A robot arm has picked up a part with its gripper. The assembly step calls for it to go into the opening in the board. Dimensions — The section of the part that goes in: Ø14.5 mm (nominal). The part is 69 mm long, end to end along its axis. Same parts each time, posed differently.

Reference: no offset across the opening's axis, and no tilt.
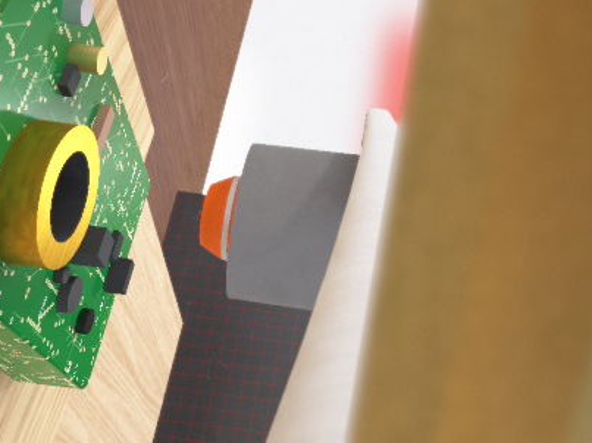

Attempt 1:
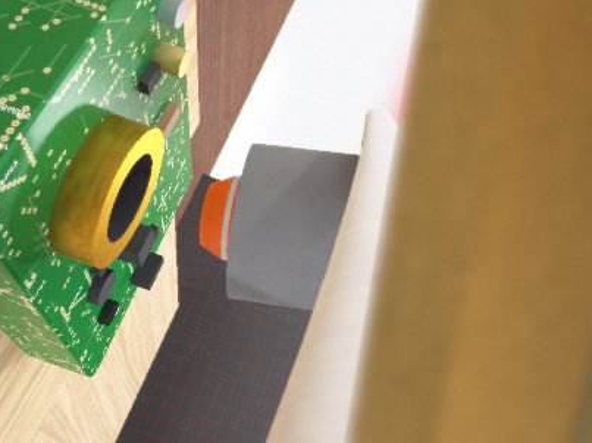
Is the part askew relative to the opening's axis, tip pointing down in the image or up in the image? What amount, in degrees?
down, 12 degrees
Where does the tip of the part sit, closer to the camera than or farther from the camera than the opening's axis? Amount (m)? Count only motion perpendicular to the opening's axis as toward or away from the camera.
farther, 0.0026 m

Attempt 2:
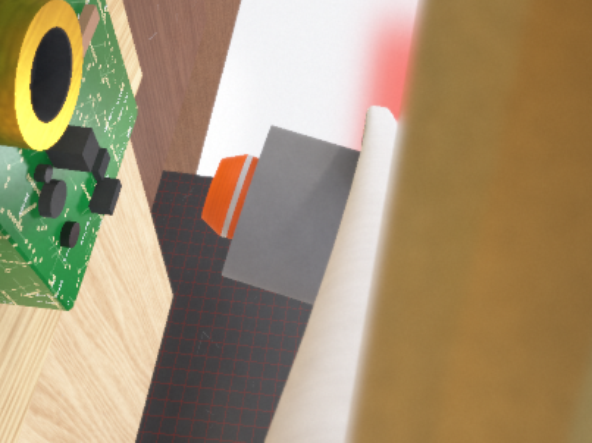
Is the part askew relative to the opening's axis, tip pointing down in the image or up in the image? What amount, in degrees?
up, 10 degrees
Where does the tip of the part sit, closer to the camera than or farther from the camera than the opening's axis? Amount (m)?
farther, 0.0052 m

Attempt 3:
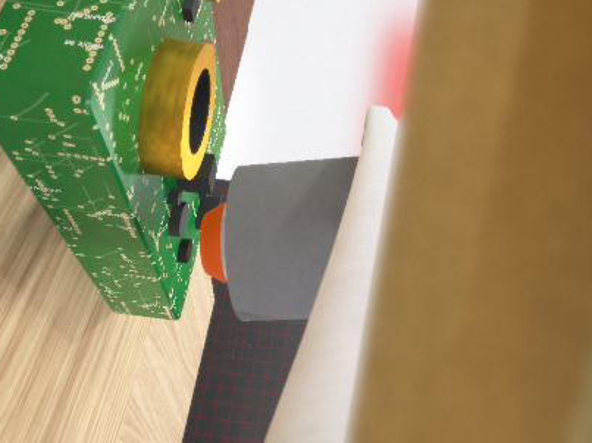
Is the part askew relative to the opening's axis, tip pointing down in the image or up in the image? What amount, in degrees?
down, 11 degrees
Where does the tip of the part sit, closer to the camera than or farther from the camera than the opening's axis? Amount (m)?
closer, 0.0001 m

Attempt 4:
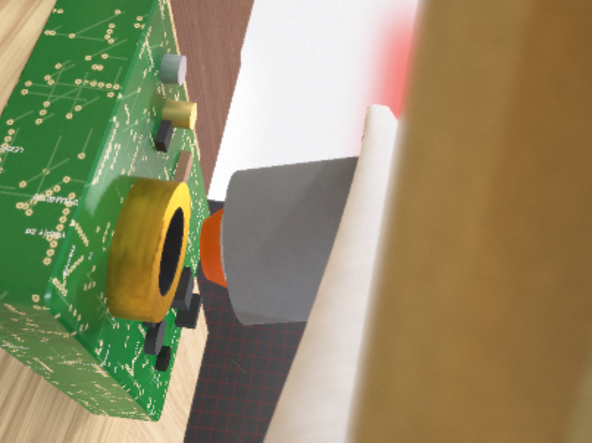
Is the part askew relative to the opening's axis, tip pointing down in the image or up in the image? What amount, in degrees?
down, 12 degrees
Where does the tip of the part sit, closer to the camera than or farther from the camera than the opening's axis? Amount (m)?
closer, 0.0027 m

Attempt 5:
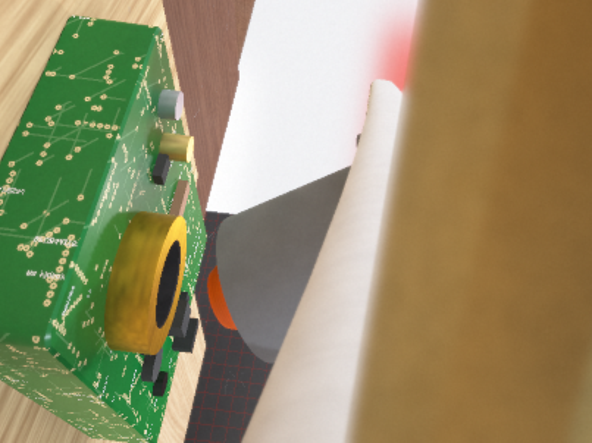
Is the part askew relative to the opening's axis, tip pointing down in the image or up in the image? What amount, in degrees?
down, 25 degrees
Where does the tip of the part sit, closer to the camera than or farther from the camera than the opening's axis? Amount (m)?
closer, 0.0023 m
